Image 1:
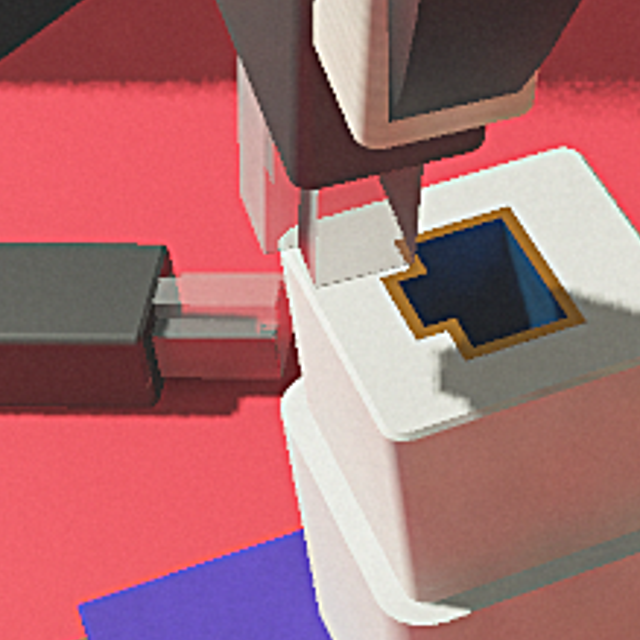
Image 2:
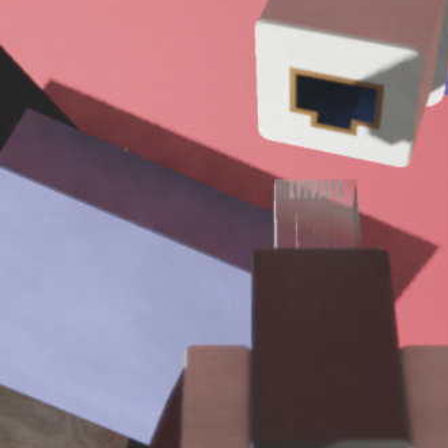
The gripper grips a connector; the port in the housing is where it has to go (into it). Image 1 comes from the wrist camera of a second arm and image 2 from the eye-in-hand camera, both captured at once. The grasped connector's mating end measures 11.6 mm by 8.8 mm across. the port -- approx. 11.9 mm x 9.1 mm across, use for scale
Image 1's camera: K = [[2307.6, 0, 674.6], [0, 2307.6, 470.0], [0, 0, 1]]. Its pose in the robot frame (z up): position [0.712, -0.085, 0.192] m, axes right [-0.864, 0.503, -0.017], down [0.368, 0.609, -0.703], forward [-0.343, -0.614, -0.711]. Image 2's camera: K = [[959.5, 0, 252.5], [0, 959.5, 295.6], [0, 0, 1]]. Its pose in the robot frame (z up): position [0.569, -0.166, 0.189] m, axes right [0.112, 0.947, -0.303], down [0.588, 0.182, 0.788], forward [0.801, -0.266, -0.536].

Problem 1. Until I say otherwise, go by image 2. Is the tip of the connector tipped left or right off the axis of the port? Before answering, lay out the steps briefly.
Tip at (314, 193)
30 mm back along its center line: (323, 365)
If it were straight, that would be at (252, 362)
The difference has a component of 67.1 px right
At about 7.78 px/mm, that's 67.1 / 7.78 = 8.6 mm
Its back end leans asin(8.6 / 30) = 17° that way, so its tip points left
Answer: left
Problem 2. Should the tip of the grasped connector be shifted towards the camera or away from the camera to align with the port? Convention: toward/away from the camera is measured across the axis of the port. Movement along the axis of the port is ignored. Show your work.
Image 2: tip at (314, 193), port at (335, 98)
Image 1: tip at (334, 205), port at (488, 281)
Let g be the gap along the axis, d the offset away from image 2's camera, and s the offset to the right in image 2
s ≈ 2.0 mm
In image 2 it looks 13.7 mm out along the axis: 0.71 g + 0.71 d - 0.01 s = 13.7
In image 1 it looks -9.3 mm across the axis (right is positive): -0.99 d + 0.1 s = -9.3
Solving: g = 9.7 mm, d = 9.6 mm
Answer: towards
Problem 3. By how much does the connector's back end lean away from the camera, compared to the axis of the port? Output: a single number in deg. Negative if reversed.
-6
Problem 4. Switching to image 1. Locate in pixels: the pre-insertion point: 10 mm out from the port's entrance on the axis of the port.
(476, 164)
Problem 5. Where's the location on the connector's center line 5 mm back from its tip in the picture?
(337, 158)
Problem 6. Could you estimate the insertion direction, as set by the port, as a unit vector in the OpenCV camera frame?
[0.02, 0.70, 0.71]
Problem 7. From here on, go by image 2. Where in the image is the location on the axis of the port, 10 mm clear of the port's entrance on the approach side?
(316, 147)
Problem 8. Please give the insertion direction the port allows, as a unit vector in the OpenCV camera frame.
[0.30, -0.79, 0.54]
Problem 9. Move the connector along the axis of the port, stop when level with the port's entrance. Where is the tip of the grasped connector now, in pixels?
(331, 145)
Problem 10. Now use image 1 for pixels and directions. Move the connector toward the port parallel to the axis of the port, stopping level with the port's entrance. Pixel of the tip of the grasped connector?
(352, 321)
